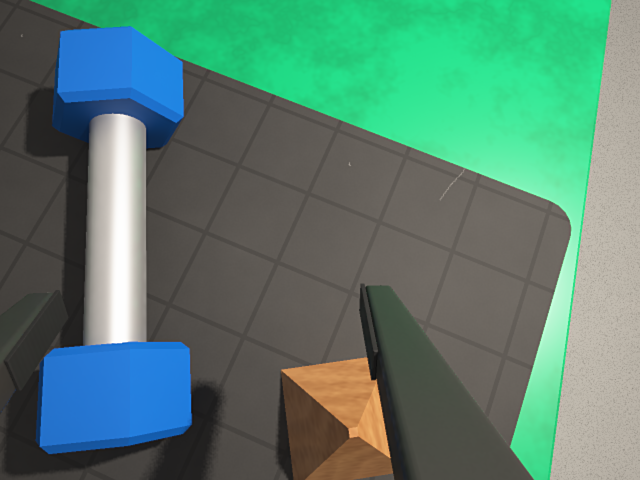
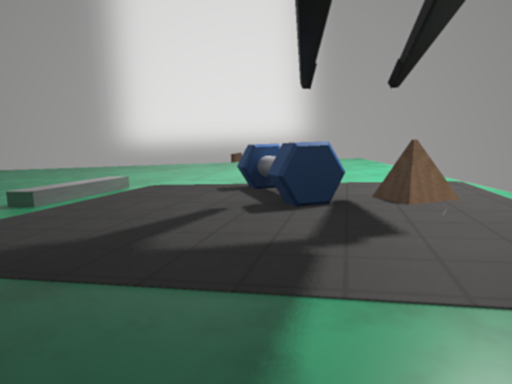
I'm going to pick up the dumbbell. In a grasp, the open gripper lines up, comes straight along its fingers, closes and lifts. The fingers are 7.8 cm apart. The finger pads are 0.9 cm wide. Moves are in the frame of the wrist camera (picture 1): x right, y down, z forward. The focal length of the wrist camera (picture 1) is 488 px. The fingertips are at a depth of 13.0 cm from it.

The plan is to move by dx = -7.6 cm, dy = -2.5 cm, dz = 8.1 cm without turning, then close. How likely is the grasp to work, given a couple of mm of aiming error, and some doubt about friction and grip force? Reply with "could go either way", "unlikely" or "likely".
could go either way

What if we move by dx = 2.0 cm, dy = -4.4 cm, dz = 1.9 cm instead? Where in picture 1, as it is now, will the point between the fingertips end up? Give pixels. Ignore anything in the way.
[291, 149]

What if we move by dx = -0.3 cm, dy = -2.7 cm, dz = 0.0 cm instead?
[204, 197]

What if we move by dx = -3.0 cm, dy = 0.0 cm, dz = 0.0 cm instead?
[101, 300]

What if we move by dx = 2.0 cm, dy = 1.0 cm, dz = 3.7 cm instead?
[294, 317]
